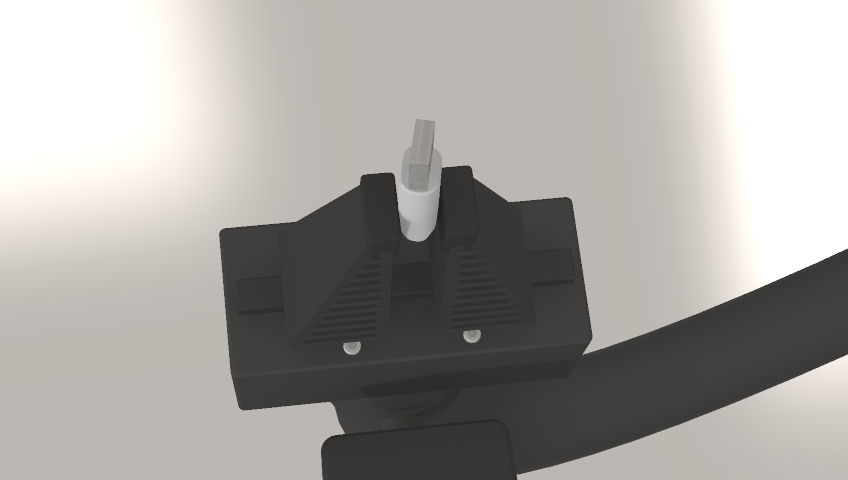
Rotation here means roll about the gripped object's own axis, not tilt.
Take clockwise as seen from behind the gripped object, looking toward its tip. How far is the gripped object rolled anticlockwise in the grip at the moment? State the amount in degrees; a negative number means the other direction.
14
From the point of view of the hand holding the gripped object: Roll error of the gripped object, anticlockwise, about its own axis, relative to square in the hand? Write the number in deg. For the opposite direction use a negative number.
14
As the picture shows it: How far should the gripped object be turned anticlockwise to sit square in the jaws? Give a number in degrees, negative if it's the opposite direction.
14
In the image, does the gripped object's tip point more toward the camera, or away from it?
toward
